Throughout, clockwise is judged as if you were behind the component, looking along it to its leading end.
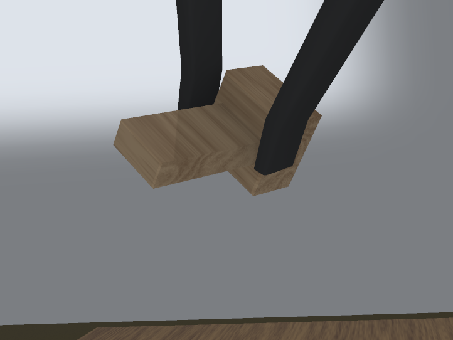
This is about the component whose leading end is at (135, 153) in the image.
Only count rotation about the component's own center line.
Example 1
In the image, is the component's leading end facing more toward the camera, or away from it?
Toward
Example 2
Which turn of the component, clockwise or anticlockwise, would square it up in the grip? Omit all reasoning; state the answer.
Clockwise
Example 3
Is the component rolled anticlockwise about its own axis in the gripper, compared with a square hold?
Yes
